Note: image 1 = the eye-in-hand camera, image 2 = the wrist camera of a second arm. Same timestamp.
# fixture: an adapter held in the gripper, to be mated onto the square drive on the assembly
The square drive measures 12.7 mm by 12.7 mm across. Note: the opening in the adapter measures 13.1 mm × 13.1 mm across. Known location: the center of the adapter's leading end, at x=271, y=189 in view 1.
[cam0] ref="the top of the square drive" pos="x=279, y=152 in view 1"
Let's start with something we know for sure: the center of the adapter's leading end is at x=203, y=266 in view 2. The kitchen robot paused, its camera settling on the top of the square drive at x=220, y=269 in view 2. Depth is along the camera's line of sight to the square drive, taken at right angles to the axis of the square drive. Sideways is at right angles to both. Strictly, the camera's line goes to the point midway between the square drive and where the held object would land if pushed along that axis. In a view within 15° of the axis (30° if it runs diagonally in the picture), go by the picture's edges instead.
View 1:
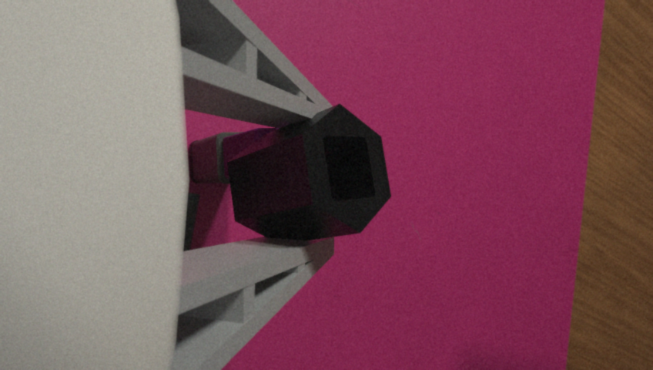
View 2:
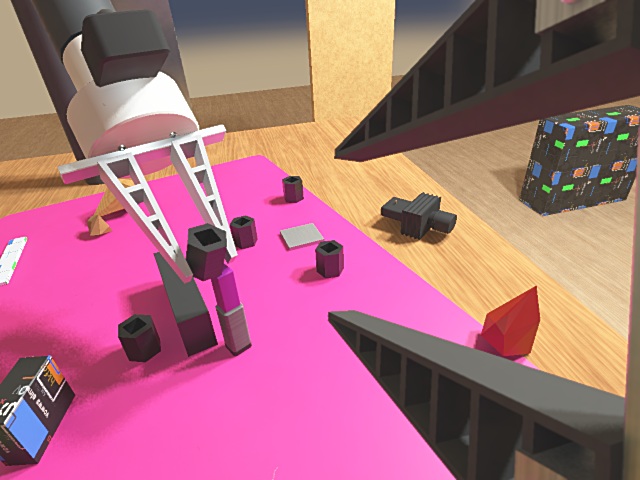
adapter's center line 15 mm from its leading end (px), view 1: x=311, y=178
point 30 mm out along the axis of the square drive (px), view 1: x=333, y=145
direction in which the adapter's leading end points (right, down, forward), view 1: [-0.68, 0.18, 0.71]
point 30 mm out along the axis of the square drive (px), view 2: x=211, y=232
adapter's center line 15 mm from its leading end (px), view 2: x=205, y=250
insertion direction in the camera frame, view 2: [0.05, 0.83, 0.55]
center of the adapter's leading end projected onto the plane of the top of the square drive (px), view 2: x=205, y=272
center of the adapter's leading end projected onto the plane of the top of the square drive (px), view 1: x=264, y=188

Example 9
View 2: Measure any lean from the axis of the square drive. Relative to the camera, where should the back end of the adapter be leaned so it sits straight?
Away from the camera

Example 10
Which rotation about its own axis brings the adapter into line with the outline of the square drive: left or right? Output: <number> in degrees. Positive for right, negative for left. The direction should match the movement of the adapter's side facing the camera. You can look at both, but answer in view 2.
-1

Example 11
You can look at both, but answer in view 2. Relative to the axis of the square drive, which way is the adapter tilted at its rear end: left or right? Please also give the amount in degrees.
15° right

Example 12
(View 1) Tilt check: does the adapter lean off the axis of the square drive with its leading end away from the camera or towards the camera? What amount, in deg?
18° towards

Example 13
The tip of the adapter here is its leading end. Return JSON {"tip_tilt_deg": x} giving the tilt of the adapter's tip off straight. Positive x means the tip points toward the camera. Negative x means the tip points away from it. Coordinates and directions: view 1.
{"tip_tilt_deg": 18}

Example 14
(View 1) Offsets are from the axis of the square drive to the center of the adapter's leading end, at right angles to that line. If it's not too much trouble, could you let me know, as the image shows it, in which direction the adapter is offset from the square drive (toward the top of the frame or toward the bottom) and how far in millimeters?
Toward the bottom of the frame, 9.1 mm
